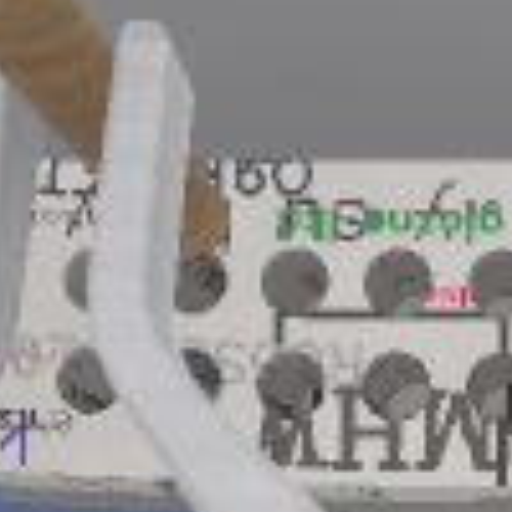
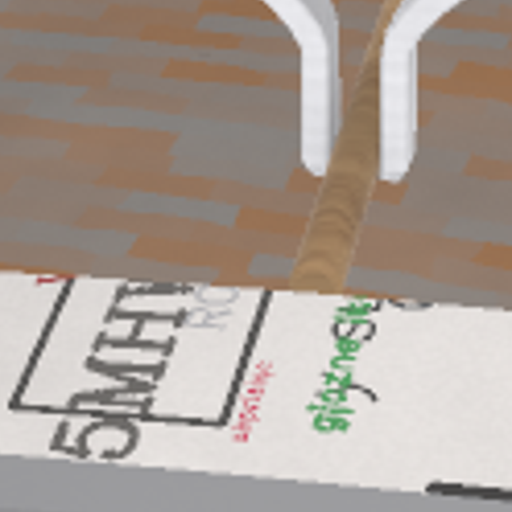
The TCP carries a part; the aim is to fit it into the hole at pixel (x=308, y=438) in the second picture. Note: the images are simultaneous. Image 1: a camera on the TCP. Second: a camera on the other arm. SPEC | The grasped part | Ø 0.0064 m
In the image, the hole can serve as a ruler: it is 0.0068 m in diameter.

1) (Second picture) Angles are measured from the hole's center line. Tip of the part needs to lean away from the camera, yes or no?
Yes

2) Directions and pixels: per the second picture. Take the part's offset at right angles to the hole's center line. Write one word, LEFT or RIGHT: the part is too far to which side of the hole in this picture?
LEFT
